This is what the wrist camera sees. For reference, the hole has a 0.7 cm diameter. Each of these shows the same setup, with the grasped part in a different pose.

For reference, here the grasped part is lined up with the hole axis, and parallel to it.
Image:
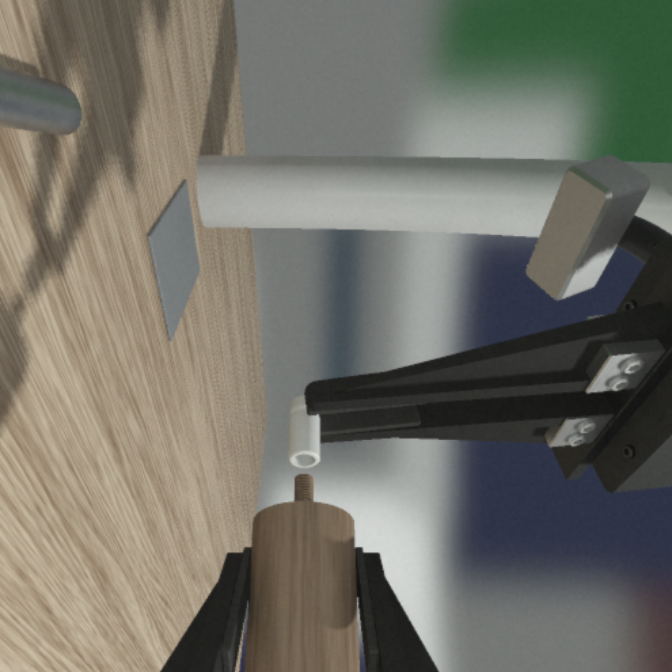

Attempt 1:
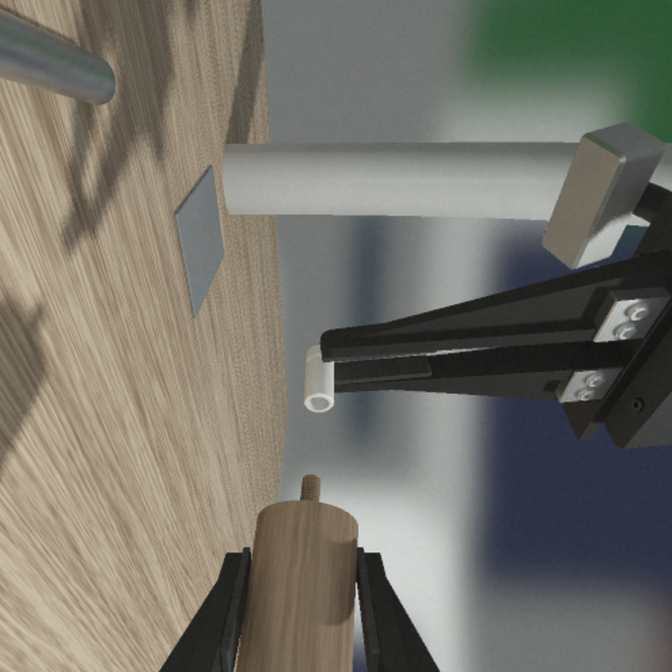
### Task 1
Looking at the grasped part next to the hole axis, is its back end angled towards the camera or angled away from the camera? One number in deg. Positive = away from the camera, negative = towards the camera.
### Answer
-1
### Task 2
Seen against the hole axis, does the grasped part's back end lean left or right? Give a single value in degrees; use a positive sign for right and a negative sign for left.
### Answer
-3
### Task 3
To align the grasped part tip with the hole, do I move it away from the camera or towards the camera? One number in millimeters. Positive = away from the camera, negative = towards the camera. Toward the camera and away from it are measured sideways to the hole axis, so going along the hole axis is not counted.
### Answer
-4.0
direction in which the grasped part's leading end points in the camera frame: [0.09, -0.81, 0.57]

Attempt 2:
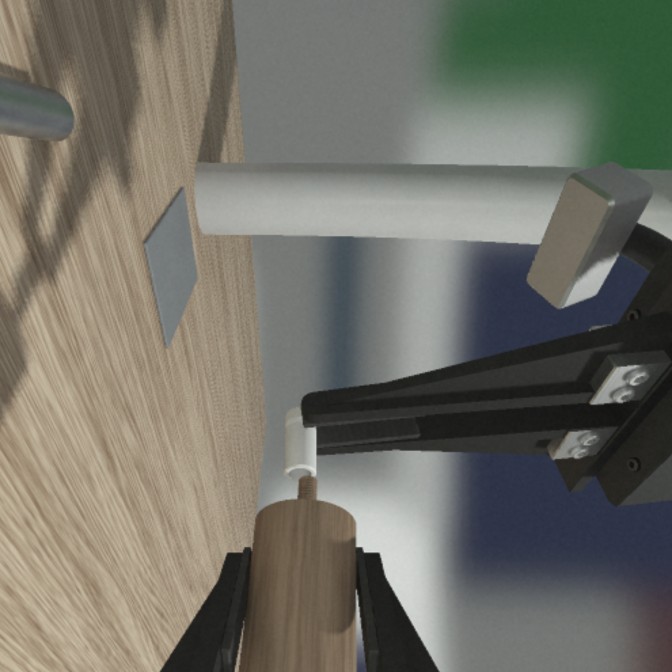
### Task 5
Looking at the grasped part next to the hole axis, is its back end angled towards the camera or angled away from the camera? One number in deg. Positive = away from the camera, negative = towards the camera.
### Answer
-3
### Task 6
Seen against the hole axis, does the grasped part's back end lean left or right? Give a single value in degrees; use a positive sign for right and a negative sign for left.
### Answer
-2
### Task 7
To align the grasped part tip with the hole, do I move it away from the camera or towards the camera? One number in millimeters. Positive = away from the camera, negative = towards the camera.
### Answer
-3.2
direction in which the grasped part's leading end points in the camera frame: [0.05, -0.79, 0.61]

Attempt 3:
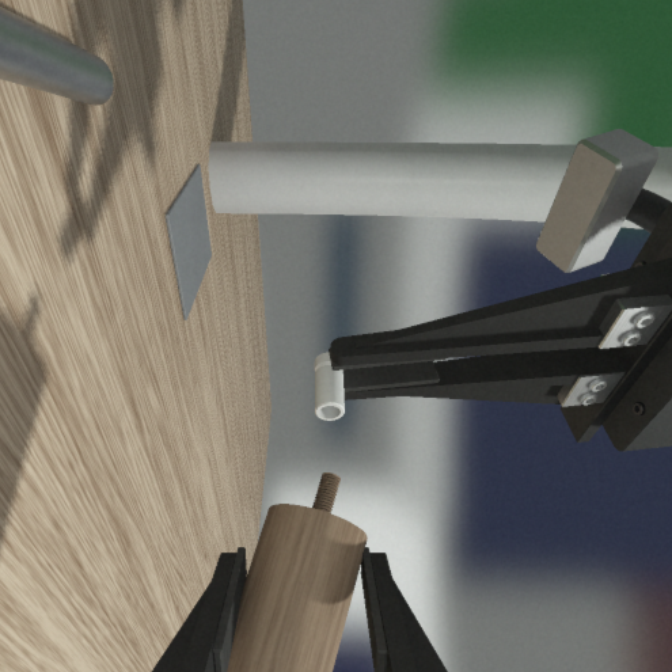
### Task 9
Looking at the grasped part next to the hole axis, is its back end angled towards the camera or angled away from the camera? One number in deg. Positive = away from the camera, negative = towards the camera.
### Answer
8
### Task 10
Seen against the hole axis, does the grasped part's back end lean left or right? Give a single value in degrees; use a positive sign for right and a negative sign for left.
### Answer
-17
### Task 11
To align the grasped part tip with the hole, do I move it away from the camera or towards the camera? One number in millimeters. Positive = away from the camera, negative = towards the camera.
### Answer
1.3
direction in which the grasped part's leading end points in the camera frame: [0.29, -0.87, 0.40]

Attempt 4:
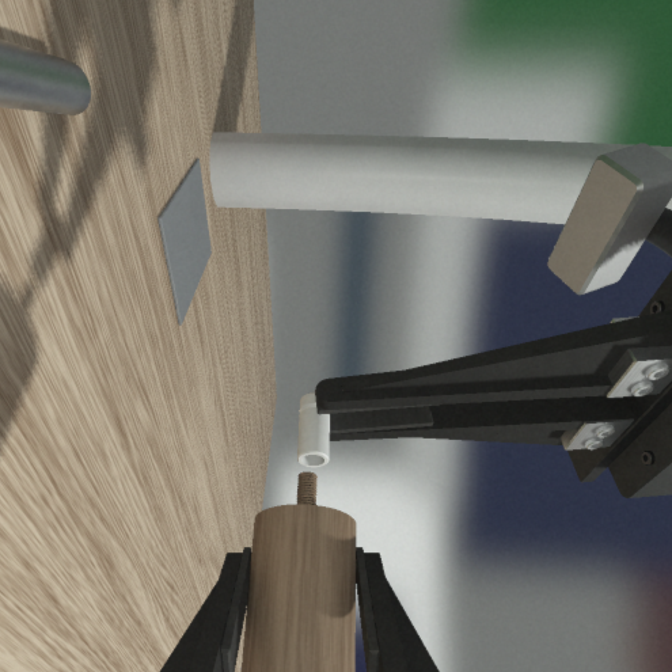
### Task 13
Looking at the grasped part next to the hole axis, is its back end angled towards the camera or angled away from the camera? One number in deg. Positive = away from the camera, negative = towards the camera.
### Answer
2
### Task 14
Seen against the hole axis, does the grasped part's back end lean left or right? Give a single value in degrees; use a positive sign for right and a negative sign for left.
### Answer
-1
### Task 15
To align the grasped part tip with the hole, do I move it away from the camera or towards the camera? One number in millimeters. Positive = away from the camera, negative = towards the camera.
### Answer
-0.7
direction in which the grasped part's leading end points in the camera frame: [0.05, -0.87, 0.50]

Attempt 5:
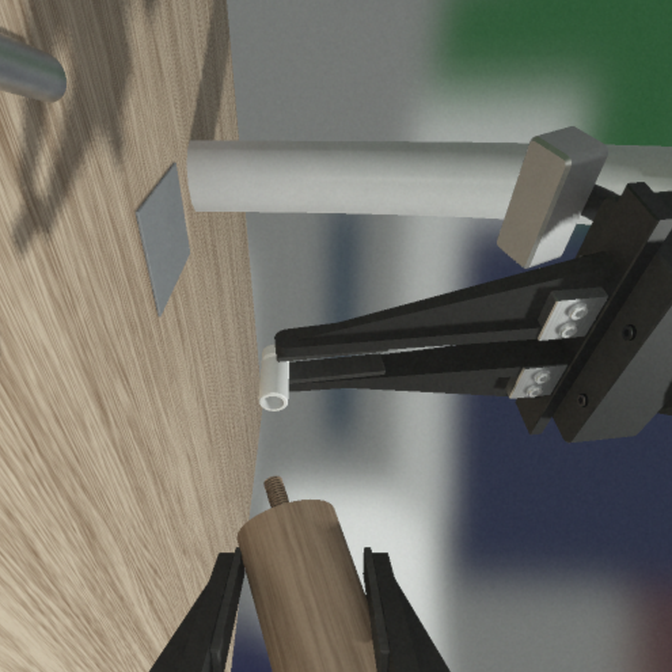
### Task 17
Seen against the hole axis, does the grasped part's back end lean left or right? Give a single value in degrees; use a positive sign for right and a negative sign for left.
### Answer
18
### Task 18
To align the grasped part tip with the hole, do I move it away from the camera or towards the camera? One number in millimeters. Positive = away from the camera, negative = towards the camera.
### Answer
-1.4
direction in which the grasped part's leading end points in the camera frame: [-0.29, -0.80, 0.53]

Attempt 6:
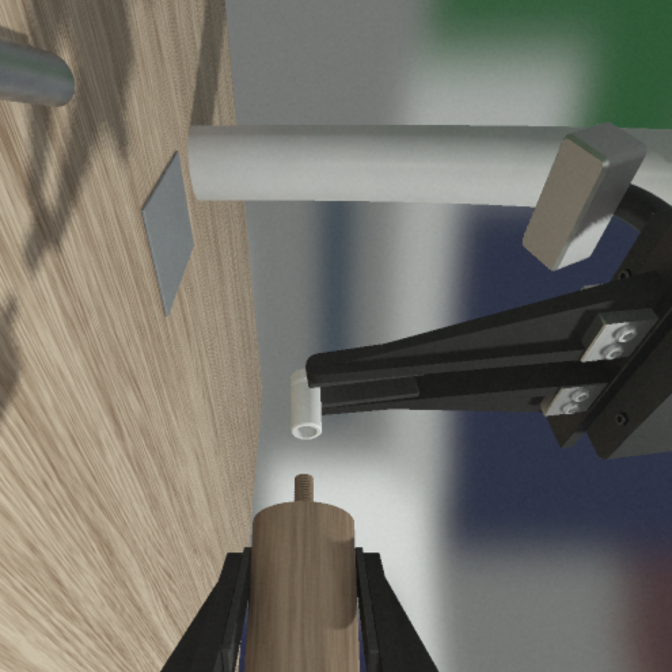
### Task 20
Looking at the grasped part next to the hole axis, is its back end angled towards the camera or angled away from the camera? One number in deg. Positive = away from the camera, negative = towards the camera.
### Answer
-3
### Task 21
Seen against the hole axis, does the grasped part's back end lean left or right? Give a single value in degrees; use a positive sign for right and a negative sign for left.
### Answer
-1
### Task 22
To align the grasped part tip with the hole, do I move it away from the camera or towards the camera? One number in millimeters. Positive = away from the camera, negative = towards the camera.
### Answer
-1.2
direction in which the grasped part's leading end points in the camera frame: [0.01, -0.83, 0.56]
